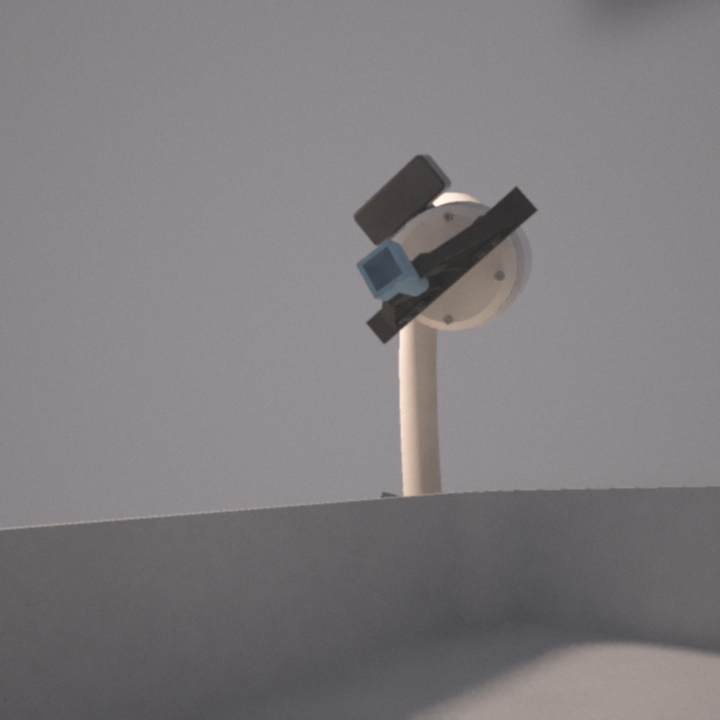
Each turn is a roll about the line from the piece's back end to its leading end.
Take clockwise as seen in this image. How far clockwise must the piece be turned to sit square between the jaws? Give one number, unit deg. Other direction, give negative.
-7

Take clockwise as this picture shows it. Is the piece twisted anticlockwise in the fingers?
no

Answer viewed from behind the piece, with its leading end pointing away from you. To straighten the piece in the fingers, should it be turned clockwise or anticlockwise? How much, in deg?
7° clockwise

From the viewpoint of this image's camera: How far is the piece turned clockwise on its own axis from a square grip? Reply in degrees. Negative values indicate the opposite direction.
7
